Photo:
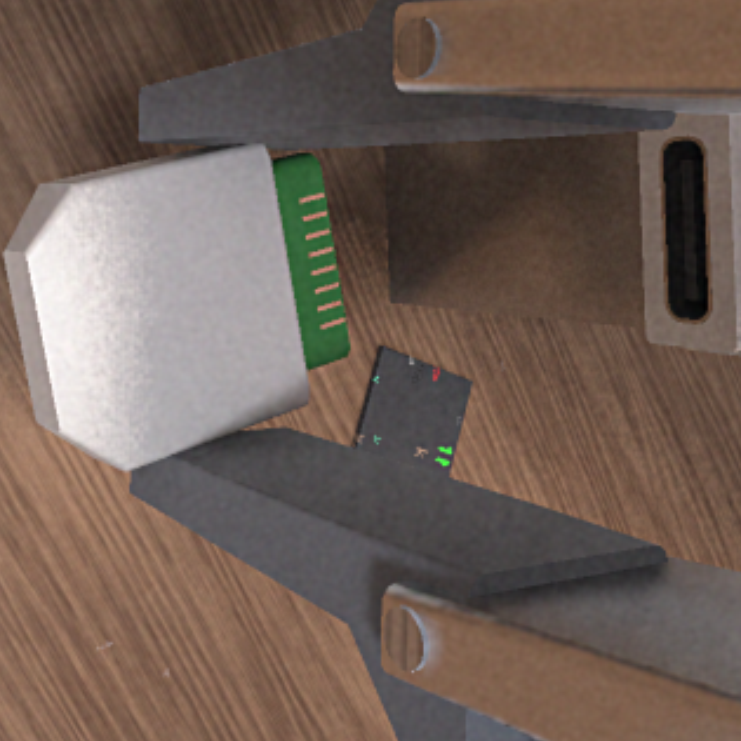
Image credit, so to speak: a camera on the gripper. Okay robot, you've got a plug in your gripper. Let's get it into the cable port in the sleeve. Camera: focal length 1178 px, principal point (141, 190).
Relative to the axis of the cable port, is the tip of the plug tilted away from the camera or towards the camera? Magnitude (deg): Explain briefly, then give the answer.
If it were straight, the plug would be seen about 52° from end-on
It's seen about 54° from end-on
Its rear end leans 54 - 52 = 2° away from the camera, so its tip points towards the camera
Final answer: 2° towards
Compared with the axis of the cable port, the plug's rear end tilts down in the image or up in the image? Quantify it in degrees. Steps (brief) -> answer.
Tip at (321, 255)
30 mm back along its center line: (101, 319)
If it were straight, that would be at (98, 273)
The difference has a component of 46.2 px down in the image
At about 9.4 px/mm, that's 46.2 / 9.4 = 4.9 mm
Its rear end leans asin(4.9 / 30) = 9° that way, so its tip points up in the image
Final answer: 9° down
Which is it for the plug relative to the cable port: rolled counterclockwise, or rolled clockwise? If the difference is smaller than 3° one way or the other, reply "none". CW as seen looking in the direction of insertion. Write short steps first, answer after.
Across its tip, its midline runs from (304, 152) to (338, 356)
Matched to the cable port, that would run from (303, 152) to (339, 356)
So it's rolled about 1° clockwise
Final answer: none
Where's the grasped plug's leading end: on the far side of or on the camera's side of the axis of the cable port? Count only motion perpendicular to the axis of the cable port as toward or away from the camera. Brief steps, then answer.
Tip at (321, 255), cable port at (685, 229)
Gap along the axis ≈ 62.1 mm
Pushed straight in, it lands at (660, 227)
Its miss has a component of 24.7 px away from the camera
Scale that way ≈ 6.15 px/mm
Offset = 24.7 / 6.15 = 4.0 mm
Final answer: far side
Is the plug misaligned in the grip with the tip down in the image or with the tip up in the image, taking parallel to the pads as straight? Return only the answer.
up
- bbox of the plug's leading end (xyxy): [293, 152, 350, 356]
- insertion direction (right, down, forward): [0.87, -0.04, 0.50]
